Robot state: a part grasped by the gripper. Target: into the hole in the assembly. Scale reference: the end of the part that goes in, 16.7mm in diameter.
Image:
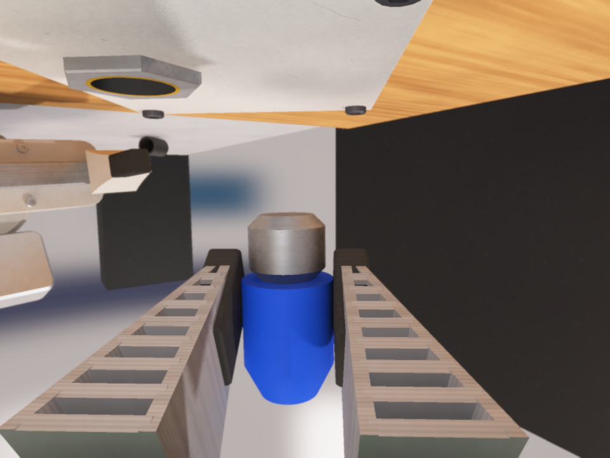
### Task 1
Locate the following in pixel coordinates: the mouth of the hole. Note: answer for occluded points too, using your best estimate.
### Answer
(134, 87)

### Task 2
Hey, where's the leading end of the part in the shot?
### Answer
(286, 214)

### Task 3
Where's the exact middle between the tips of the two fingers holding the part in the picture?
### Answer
(288, 275)

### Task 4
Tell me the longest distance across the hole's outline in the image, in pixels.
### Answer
85 px

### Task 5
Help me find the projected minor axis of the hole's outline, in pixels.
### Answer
17 px

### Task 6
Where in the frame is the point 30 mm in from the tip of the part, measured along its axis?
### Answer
(288, 348)

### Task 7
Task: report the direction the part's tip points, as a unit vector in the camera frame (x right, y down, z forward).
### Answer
[-0.01, -0.99, -0.11]

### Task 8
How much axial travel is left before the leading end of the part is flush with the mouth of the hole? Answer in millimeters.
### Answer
28 mm

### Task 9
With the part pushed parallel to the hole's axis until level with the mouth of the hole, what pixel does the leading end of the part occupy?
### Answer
(284, 81)

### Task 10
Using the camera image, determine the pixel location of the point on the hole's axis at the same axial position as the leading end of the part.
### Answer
(141, 214)

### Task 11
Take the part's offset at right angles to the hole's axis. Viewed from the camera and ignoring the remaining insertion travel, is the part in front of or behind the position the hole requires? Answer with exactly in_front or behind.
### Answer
in_front

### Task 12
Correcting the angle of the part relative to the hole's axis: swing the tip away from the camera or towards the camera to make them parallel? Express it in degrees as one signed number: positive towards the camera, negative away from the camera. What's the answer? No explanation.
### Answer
0

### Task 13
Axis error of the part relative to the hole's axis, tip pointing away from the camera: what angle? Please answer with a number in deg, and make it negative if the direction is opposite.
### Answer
0

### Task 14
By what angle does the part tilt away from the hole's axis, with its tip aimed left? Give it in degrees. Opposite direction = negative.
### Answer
0

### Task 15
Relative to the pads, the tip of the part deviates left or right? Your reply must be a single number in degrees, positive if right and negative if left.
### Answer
-1
